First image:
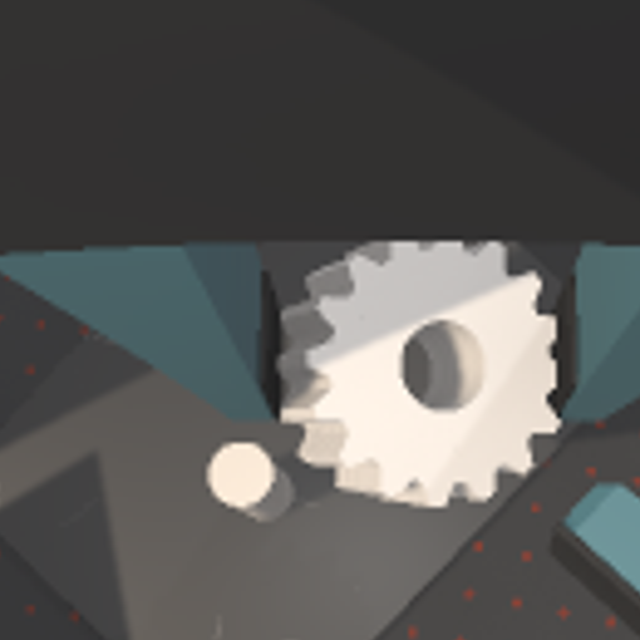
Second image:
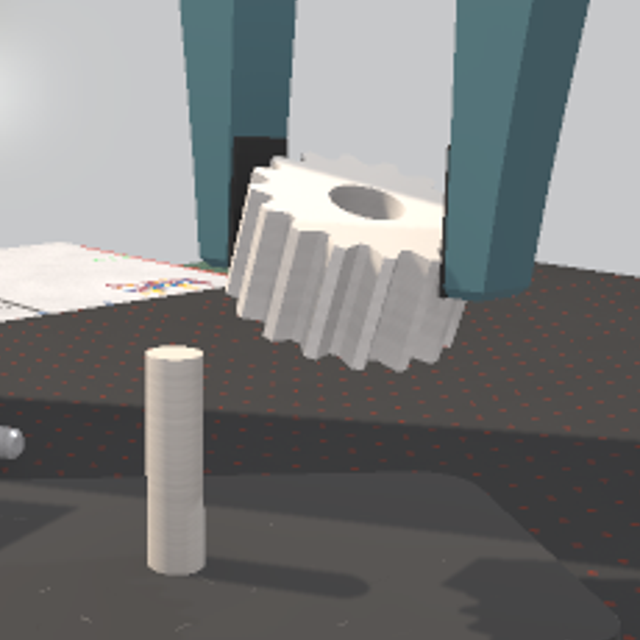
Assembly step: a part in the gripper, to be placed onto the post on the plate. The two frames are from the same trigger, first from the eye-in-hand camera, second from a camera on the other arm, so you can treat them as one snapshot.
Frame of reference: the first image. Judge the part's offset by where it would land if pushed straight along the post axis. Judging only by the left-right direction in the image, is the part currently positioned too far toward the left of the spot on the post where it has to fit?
No
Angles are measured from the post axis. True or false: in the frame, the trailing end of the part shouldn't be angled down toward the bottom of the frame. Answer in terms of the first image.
True
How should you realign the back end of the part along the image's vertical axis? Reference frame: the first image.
Tilt it up
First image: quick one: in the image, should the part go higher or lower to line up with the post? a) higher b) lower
b
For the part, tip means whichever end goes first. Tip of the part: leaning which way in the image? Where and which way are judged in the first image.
Left
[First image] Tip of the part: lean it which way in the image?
Right
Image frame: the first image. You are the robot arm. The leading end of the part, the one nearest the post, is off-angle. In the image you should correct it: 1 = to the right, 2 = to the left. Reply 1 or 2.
1
